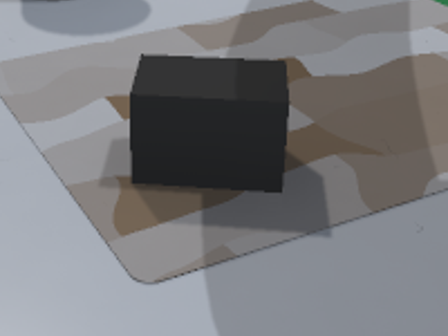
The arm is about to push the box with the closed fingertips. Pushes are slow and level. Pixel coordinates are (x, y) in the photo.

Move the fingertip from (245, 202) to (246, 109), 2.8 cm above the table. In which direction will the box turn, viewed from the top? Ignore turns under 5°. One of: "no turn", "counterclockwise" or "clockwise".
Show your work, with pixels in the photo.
In the photo, it goes mostly up.
The center of mass is at (209, 121). Projected to the push's height, it's at (209, 108).
The push's line passes right of the center of mass.
Pushing up, right of the center of mass, turns it counterclockwise.
Answer: counterclockwise
